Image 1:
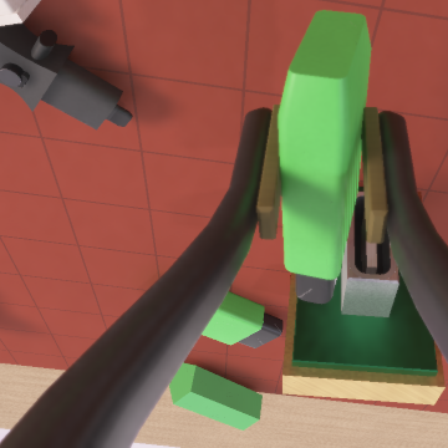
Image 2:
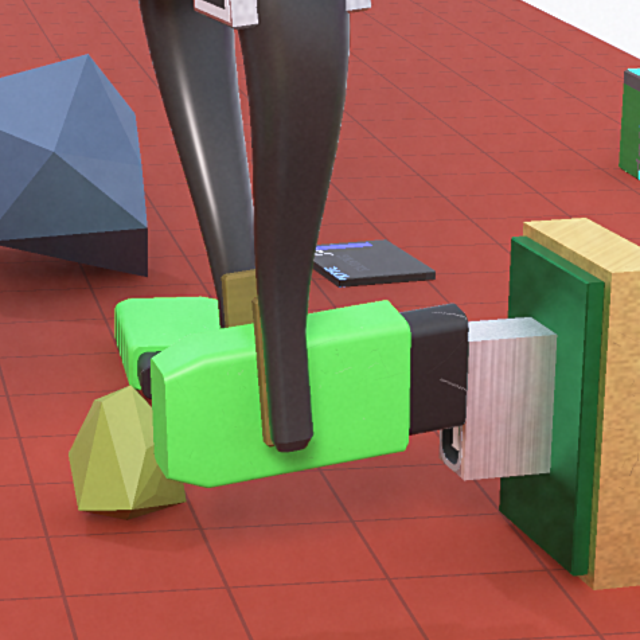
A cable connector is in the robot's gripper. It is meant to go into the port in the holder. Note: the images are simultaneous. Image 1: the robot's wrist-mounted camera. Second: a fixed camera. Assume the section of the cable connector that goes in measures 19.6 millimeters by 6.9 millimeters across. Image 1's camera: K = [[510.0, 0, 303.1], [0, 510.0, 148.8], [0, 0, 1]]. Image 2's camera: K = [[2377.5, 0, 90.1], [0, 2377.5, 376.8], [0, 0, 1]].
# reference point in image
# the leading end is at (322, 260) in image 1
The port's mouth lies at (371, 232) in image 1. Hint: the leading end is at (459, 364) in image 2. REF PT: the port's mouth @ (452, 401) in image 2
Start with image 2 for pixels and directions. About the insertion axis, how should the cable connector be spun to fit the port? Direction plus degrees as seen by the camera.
CCW 10°

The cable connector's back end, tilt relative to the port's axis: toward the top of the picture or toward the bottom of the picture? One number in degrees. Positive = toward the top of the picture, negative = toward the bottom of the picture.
-5

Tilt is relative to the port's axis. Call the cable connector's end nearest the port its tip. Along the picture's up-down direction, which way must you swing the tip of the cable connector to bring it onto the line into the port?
Downward

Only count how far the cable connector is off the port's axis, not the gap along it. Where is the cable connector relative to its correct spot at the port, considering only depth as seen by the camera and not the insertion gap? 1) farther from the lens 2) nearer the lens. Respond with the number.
2

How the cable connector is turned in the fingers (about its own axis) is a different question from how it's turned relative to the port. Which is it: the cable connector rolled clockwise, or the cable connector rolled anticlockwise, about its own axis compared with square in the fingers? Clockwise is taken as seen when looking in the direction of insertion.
clockwise

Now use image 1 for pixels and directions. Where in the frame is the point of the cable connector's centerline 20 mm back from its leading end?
(325, 188)

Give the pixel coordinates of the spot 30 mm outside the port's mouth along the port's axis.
(392, 132)

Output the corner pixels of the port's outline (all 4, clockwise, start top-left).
(353, 194), (386, 197), (391, 275), (354, 273)

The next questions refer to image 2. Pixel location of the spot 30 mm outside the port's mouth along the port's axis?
(271, 417)

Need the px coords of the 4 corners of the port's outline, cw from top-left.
(445, 335), (463, 348), (458, 468), (441, 454)

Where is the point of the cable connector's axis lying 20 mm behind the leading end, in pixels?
(336, 386)

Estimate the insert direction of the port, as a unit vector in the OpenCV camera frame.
[0.97, -0.08, 0.21]

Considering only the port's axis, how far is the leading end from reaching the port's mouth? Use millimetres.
3.3 mm

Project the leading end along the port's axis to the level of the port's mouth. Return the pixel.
(479, 362)

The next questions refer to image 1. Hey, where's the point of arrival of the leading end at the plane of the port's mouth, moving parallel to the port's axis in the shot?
(321, 268)
